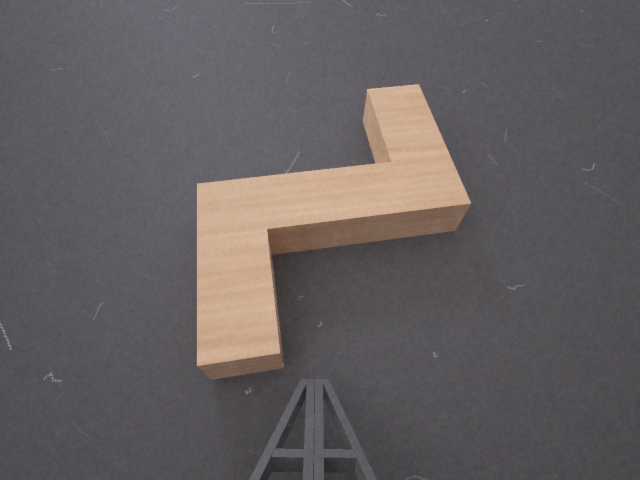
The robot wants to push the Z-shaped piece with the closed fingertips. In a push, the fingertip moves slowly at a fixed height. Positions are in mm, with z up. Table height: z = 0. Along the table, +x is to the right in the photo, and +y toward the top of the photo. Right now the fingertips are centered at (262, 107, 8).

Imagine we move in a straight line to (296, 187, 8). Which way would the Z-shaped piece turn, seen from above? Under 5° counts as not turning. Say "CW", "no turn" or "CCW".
CCW

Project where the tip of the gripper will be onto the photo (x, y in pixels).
(402, 171)

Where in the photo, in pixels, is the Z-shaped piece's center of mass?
(331, 208)
